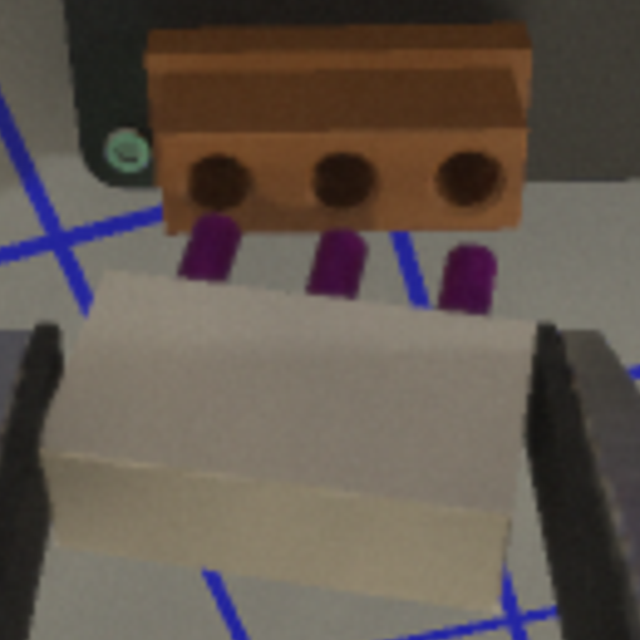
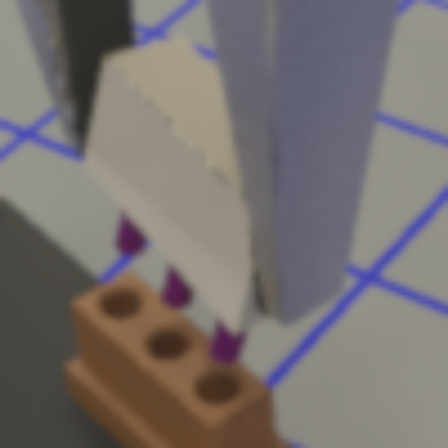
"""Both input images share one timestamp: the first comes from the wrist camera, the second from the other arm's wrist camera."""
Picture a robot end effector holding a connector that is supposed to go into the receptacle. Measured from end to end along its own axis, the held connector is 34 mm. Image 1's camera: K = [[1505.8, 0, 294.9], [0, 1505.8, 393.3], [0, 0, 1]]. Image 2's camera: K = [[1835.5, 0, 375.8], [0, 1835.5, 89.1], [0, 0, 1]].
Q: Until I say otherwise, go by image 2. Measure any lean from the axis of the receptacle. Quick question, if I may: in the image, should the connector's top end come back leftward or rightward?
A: It should come back 15° leftward.
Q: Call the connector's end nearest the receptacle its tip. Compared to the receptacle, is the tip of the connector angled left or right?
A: Left.
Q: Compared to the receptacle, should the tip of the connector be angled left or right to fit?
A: Right.
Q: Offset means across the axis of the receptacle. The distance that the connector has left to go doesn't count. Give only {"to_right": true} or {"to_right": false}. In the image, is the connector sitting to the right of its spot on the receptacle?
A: {"to_right": true}
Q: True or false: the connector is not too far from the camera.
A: False
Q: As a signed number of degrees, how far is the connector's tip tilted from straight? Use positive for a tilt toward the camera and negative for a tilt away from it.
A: -4°
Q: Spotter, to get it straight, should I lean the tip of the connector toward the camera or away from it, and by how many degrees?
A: Toward the camera, 4°
